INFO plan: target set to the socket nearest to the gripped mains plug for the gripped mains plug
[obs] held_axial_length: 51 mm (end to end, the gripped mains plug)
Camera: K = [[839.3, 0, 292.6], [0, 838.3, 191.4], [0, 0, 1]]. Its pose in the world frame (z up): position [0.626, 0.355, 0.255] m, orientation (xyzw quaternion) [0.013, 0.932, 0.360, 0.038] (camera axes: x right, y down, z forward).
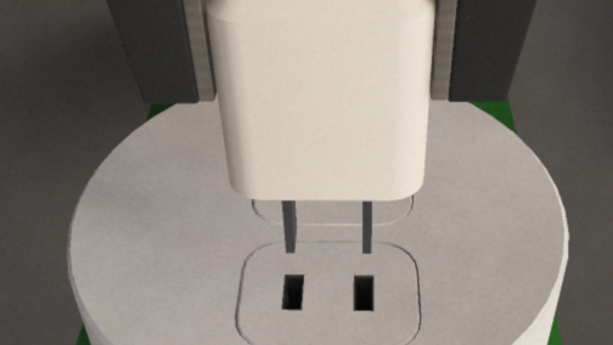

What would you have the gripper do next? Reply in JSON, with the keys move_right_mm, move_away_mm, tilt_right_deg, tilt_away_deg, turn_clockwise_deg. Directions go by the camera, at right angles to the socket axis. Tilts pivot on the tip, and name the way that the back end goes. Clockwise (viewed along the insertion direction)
{"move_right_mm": -0.5, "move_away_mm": 0.3, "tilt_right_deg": 0, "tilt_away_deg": 0, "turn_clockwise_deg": 0}
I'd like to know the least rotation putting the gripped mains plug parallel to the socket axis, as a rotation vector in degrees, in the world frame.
[0, 0, 0]
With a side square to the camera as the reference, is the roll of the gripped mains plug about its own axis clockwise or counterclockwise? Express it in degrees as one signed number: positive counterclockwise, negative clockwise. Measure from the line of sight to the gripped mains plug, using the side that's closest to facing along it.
-3
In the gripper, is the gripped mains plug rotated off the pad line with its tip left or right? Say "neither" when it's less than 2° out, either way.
neither
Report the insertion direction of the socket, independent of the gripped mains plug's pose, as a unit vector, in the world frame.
[0.00, 1.00, 0.00]
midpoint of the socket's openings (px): (328, 292)
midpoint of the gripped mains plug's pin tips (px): (329, 241)
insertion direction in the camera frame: [0.05, 0.74, 0.67]
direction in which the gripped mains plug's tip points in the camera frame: [0.05, 0.74, 0.67]
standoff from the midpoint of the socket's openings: 13 mm
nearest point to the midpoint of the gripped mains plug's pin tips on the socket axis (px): (326, 240)
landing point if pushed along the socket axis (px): (330, 293)
